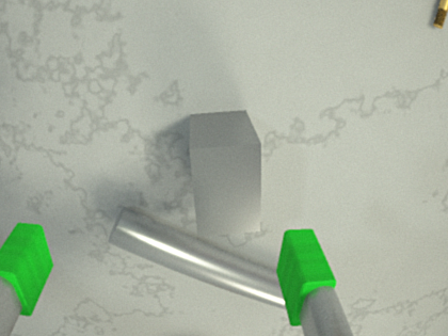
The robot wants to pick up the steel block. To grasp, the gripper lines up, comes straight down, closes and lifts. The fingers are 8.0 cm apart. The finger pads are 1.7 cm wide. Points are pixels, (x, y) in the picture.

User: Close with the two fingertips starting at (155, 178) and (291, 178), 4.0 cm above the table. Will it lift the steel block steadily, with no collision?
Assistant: Yes.
